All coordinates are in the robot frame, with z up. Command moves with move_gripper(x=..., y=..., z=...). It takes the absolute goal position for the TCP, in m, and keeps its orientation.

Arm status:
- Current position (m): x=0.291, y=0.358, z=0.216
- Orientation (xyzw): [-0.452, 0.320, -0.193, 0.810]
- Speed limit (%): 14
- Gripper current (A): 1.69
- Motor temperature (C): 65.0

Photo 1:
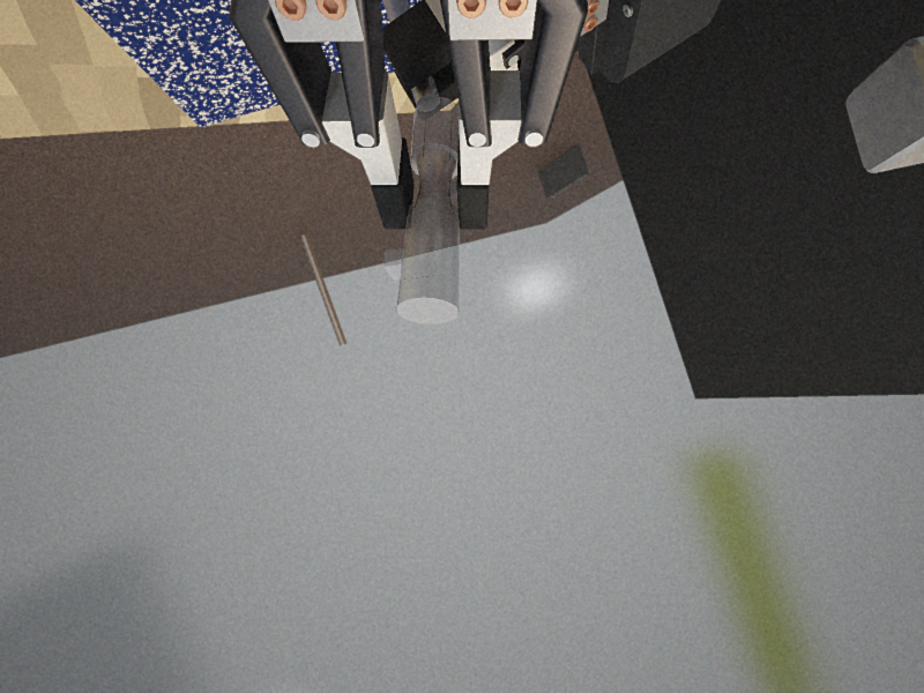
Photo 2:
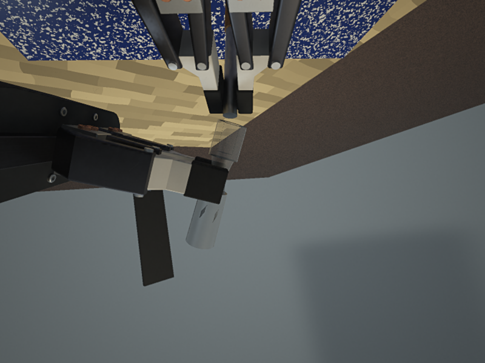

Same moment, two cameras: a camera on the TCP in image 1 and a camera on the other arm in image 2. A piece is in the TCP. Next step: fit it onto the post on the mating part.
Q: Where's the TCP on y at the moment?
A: 0.358
